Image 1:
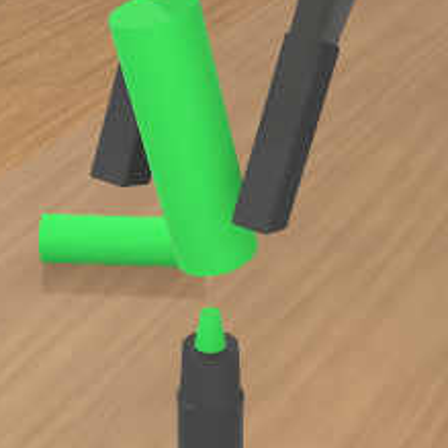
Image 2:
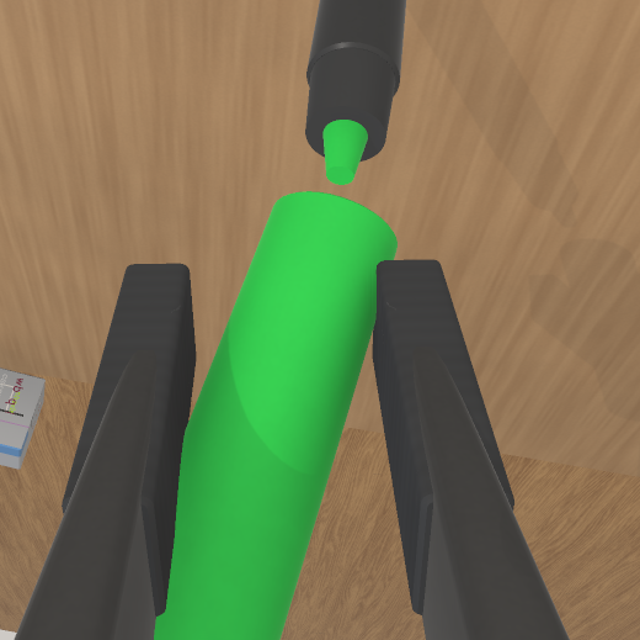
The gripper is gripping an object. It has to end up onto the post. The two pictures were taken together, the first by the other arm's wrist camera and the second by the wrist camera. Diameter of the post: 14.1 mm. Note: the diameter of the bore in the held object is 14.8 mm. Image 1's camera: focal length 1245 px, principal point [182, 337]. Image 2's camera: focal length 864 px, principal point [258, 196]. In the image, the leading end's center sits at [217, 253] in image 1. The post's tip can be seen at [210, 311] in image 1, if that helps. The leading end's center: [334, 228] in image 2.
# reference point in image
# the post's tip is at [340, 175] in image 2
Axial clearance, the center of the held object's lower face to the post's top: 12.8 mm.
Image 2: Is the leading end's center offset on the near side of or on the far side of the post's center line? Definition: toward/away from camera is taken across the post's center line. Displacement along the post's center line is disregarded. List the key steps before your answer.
Image 2: leading end at [334, 228], post at [340, 175]
Image 1: leading end at [217, 253], post at [210, 311]
Let g be the gap along the axis, d the offset away from image 2's camera, and s the offset to the right in image 2
s ≈ 0.2 mm
In image 2 it looks 7.3 mm out along the axis: 0.75 g + 0.66 d = 7.3
In image 1 it looks 12.6 mm out along the axis: 0.86 g - 0.46 d - 0.21 s = 12.6
Solving: g = 12.8 mm, d = -3.5 mm
=> near side

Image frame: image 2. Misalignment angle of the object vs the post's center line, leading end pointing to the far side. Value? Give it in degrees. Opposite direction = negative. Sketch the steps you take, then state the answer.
If it were straight, the object would be seen about 52° from end-on
It's seen about 61° from end-on
Its back end leans 61 - 52 = 9° to the far side, so its leading end points to the near side
=> -9

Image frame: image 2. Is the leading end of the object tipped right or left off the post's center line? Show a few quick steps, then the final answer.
Leading end at [334, 228]
50 mm back along its center line: [204, 605]
If it were straight, that would be at [284, 614]
The difference has a component of 83.6 px left
At about 9.45 px/mm, that's 83.6 / 9.45 = 8.8 mm
Its back end leans asin(8.8 / 50) = 10° that way, so its leading end points right
=> right
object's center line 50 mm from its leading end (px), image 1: [161, 38]
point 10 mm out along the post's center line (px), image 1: [210, 271]
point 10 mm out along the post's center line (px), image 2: [333, 227]
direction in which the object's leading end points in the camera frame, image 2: [0.33, -0.81, 0.48]
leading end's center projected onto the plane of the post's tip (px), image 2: [343, 160]
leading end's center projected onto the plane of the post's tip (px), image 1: [217, 304]
